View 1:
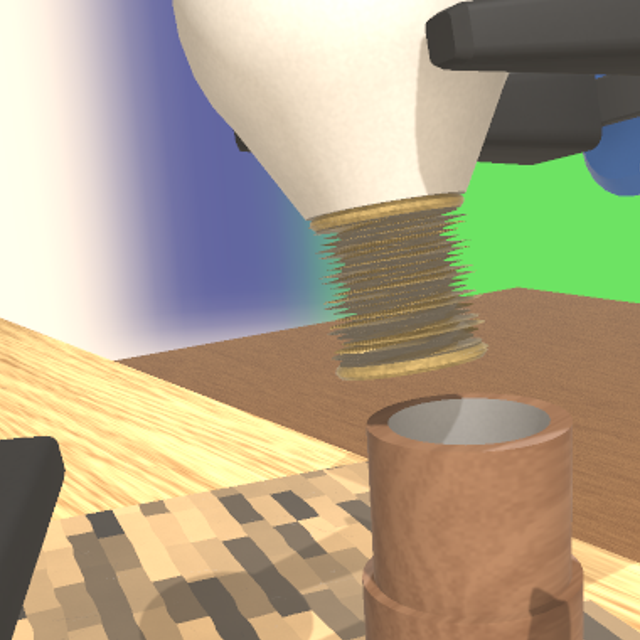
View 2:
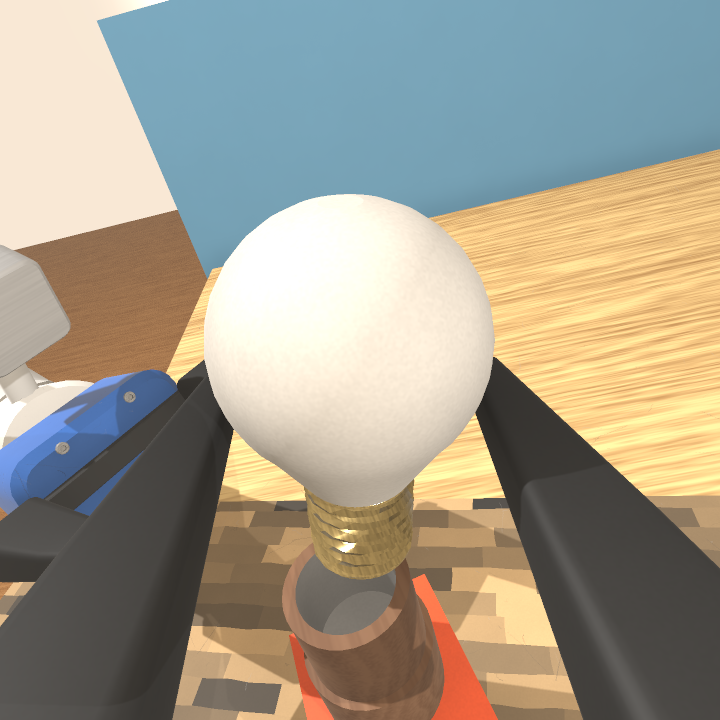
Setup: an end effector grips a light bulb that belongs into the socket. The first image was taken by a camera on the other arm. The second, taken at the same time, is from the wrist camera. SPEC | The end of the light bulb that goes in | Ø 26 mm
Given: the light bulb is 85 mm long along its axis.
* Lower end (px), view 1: (412, 365)
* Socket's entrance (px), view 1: (468, 419)
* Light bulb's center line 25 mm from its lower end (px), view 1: (386, 212)
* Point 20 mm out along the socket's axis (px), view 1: (465, 299)
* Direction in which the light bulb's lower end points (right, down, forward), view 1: [0.17, 0.98, 0.14]
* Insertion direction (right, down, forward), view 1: [0.05, 0.96, 0.27]
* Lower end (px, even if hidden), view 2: (362, 537)
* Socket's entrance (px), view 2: (345, 583)
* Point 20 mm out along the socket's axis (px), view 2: (325, 534)
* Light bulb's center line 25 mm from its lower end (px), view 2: (357, 466)
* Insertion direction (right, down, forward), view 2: [0.22, 0.80, 0.55]
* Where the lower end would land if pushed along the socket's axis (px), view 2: (370, 558)
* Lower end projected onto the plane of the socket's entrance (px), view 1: (414, 418)
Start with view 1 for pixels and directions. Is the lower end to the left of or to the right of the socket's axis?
Left
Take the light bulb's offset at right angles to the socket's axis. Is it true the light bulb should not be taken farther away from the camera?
Yes
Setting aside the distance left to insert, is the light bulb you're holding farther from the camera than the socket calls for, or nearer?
Farther
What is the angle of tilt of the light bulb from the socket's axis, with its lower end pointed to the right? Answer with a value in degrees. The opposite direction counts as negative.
7
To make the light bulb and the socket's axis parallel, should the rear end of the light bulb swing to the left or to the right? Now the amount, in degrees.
7° right
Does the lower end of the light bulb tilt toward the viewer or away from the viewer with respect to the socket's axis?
Toward
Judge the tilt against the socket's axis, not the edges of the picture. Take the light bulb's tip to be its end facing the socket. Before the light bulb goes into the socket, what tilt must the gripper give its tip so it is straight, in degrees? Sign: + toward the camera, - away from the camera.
-7°
